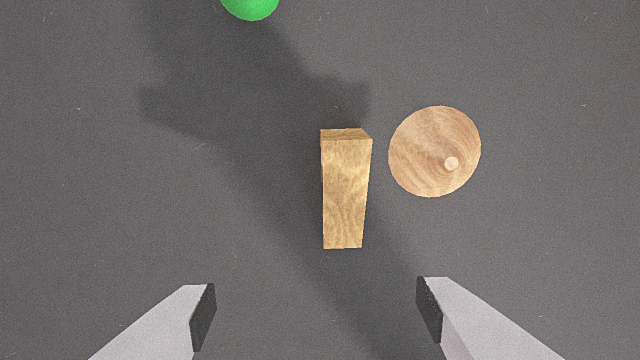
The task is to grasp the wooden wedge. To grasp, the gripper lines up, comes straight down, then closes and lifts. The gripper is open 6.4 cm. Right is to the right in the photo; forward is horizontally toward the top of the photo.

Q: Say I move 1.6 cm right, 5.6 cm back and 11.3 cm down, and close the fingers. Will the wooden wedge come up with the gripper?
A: No.

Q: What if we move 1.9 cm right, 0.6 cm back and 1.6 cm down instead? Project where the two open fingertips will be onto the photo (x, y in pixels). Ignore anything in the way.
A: (281, 282) and (454, 276)

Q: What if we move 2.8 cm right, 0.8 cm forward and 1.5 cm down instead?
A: (305, 248) and (483, 243)

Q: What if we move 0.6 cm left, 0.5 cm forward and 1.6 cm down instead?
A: (210, 255) and (388, 250)

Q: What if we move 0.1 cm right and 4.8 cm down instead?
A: (246, 231) and (387, 227)

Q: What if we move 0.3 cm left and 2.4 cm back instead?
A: (213, 356) and (402, 349)

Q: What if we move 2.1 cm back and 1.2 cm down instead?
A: (229, 326) and (402, 320)

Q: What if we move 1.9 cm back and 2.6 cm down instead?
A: (236, 296) and (393, 291)

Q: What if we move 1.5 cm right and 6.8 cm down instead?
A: (280, 214) and (405, 210)
